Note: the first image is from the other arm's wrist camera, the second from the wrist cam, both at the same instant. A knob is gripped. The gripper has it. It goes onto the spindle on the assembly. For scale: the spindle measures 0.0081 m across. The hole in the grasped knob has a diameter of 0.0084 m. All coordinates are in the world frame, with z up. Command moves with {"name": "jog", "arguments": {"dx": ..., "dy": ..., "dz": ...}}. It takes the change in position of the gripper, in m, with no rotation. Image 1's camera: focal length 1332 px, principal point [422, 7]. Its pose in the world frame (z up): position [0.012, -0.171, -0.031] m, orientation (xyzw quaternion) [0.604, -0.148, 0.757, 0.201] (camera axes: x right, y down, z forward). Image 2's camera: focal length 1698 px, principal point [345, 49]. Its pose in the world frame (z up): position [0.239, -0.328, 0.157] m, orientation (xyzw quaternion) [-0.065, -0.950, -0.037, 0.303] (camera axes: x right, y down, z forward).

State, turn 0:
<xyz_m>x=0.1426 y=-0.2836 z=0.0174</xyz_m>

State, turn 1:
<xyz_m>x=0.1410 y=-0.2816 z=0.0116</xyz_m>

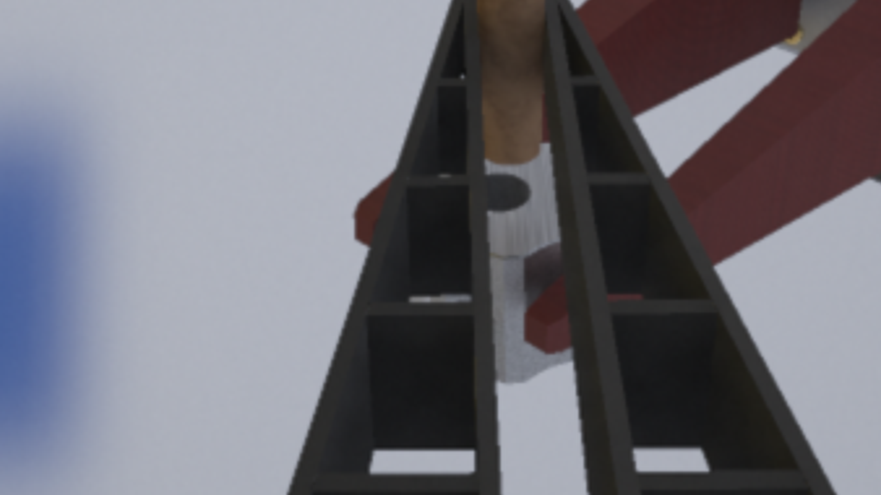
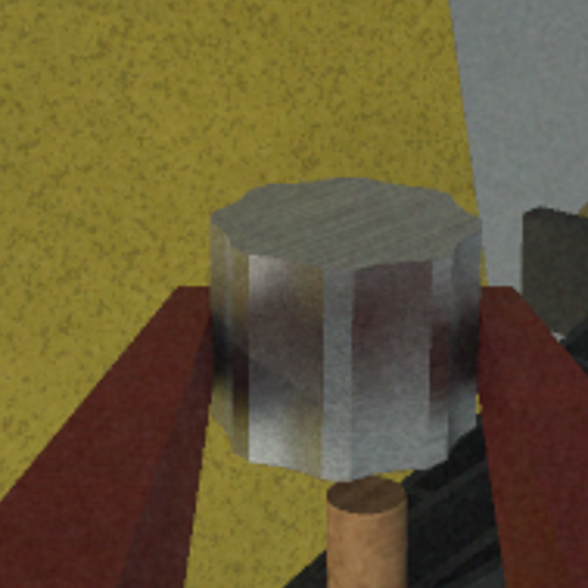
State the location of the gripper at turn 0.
x=0.1426 y=-0.2836 z=0.0174
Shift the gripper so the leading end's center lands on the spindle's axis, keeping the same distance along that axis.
{"name": "jog", "arguments": {"dx": -0.0022, "dy": 0.0001, "dz": 0.0007}}
